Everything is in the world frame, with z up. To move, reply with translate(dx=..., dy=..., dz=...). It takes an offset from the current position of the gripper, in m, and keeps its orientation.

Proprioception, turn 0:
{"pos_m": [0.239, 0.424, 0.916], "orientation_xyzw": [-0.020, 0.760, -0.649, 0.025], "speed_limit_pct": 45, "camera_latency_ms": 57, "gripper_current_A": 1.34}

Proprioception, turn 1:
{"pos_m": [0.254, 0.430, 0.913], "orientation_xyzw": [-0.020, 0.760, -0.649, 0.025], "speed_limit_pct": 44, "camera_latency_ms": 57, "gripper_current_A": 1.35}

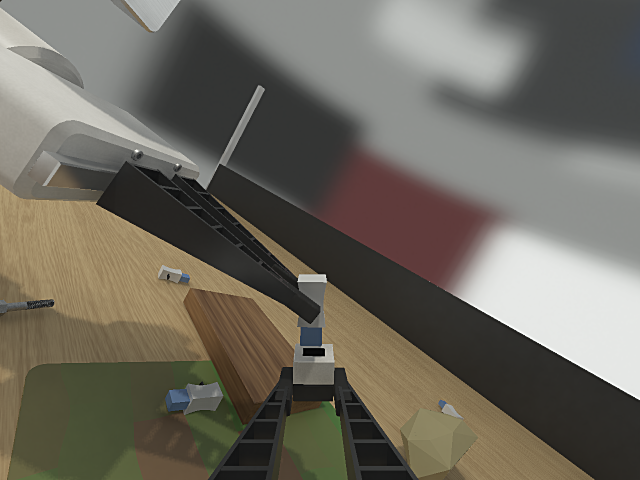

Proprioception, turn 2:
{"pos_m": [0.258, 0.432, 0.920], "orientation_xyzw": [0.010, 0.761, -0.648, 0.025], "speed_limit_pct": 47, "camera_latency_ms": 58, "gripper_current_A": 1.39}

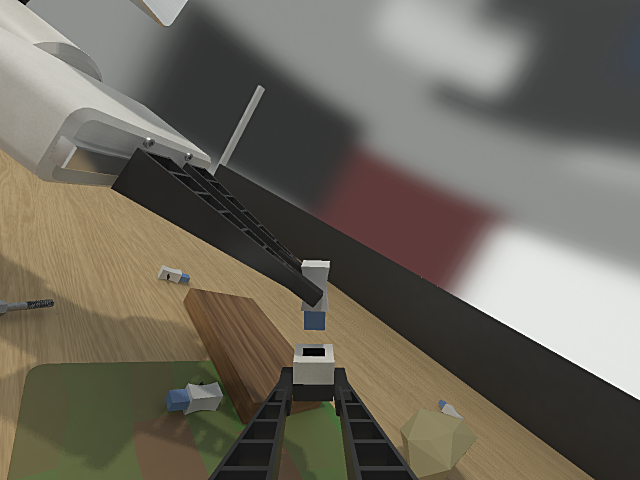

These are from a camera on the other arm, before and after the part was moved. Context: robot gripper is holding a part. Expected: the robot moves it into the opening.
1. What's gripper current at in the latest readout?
1.39 A
